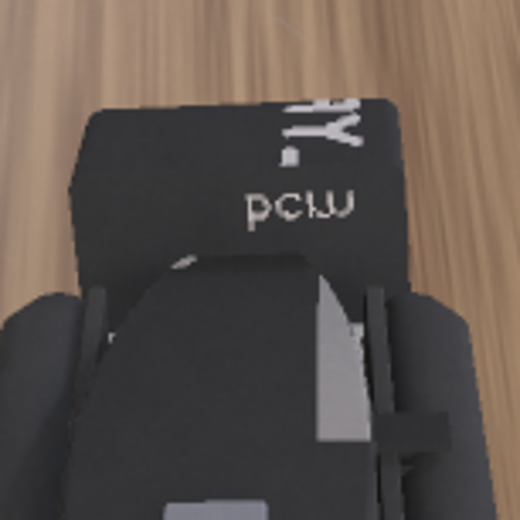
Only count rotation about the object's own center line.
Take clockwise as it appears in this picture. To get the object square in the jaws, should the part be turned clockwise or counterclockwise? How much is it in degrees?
clockwise, 4 deg

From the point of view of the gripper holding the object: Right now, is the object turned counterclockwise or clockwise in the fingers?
counterclockwise

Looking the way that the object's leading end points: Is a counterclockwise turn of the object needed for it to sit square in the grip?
no

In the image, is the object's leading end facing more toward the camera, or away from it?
away

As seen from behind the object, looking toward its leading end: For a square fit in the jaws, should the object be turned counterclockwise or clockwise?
clockwise
